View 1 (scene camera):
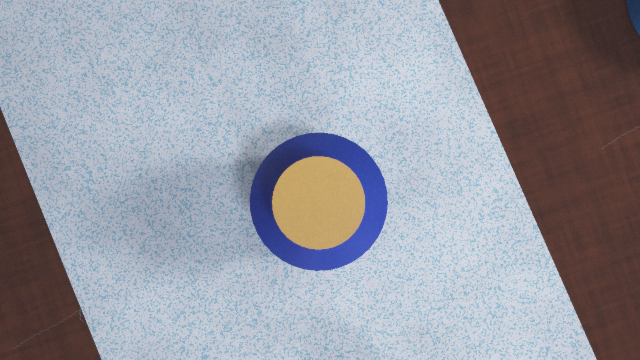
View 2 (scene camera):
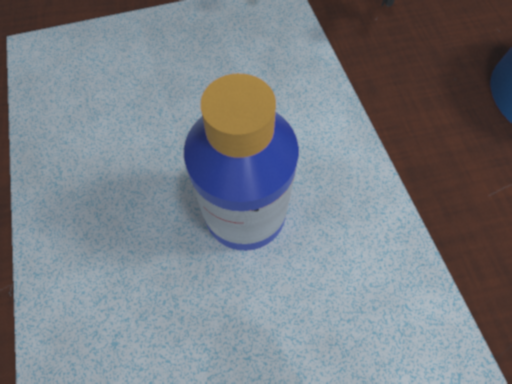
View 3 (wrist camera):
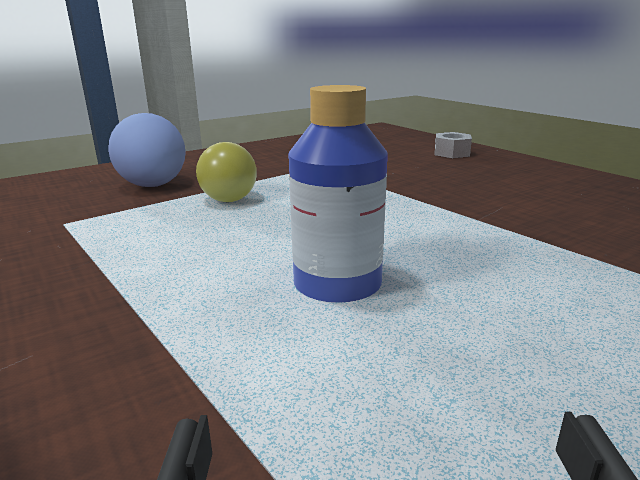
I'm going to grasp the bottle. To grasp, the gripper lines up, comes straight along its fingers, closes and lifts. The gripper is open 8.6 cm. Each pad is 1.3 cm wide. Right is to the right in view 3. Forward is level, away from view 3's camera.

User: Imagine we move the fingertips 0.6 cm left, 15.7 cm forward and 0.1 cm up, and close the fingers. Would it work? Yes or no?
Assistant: Yes

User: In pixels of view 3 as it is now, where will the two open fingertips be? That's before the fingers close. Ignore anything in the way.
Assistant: (258, 209) and (417, 207)

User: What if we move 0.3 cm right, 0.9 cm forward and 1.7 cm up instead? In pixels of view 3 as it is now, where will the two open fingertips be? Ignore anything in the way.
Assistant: (223, 355) and (568, 351)
